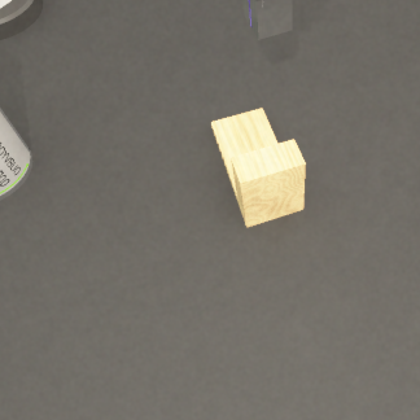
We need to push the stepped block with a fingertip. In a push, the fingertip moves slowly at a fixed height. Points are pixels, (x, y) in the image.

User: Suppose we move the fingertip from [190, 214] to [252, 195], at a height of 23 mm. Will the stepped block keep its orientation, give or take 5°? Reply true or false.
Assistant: false
